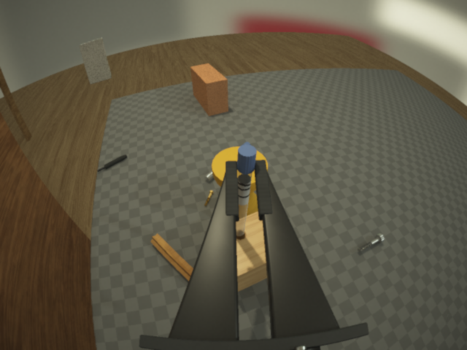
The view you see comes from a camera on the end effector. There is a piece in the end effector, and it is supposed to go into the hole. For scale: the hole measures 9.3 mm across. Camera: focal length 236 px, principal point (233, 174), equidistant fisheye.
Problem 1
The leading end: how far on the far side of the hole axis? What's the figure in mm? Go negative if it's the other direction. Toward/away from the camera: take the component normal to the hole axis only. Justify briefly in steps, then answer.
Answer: Leading end at (239, 232), hole at (240, 234)
Gap along the axis ≈ 5.2 mm
Pushed straight in, it lands at (239, 235)
Its miss has a component of 0.5 px towards the camera
Scale that way ≈ 0.96 px/mm
Offset = 0.5 / 0.96 = 0.5 mm
Final answer: -0.5
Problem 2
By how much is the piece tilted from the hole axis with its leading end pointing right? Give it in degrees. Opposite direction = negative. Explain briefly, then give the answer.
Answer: Leading end at (239, 232)
50 mm back along its center line: (242, 197)
If it were straight, that would be at (239, 197)
The difference has a component of 3.1 px right
At about 1.4 px/mm, that's 3.1 / 1.4 = 2.2 mm
Its top leans asin(2.2 / 50) = 3° that way, so its leading end points left
Final answer: -3
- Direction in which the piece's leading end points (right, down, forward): [-0.03, 0.70, 0.72]
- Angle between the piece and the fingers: 94 degrees
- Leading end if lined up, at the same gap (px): (240, 231)
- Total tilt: 3 degrees
